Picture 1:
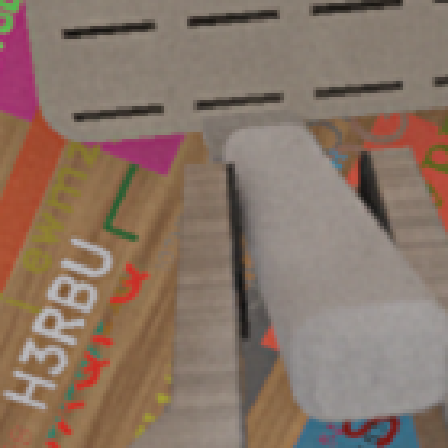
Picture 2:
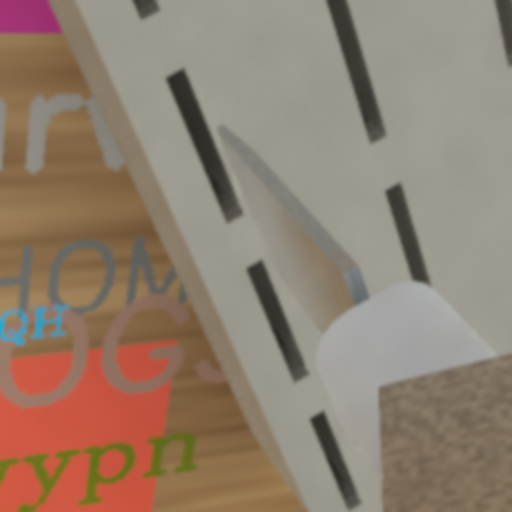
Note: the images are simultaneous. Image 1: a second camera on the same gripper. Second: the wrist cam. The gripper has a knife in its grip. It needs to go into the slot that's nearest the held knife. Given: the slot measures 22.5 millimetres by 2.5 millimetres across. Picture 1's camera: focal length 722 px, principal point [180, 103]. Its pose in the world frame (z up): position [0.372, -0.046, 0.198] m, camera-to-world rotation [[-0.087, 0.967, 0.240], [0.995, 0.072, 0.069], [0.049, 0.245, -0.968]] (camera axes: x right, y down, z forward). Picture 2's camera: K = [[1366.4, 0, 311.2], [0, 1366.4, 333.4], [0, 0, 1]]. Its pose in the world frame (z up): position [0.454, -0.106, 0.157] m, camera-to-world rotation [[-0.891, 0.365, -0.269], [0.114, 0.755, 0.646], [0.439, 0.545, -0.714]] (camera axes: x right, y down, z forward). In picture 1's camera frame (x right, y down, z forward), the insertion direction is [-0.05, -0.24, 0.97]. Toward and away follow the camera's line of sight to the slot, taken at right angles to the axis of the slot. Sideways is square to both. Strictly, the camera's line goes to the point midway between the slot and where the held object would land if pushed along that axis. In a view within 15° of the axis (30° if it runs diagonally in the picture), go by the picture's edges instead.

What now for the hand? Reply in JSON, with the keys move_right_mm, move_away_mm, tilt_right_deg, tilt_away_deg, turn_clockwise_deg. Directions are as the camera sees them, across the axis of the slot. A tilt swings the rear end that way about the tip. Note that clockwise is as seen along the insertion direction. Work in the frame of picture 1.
{"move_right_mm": 0.1, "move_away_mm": 0.1, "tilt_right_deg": 0, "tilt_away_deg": 0, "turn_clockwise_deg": 0}
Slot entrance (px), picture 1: [239, 101]
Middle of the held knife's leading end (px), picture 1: [245, 114]
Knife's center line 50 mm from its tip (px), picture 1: [285, 192]
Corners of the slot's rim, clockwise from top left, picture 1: [193, 101], [283, 92], [284, 101], [194, 110]
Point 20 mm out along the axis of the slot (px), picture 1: [250, 123]
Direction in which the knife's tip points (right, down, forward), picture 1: [-0.05, -0.25, 0.97]
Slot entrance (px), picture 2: [206, 149]
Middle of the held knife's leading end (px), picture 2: [248, 196]
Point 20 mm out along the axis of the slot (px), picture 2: [277, 232]
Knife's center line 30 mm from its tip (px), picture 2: [373, 344]
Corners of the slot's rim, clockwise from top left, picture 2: [165, 77], [184, 67], [244, 214], [226, 224]
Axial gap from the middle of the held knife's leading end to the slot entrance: 12 mm
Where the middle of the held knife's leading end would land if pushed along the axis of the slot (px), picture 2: [206, 148]
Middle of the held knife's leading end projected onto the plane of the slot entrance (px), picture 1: [238, 101]

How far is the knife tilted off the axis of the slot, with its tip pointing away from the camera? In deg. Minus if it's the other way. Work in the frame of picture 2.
0

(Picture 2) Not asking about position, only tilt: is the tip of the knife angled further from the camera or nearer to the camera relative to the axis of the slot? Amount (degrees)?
0°
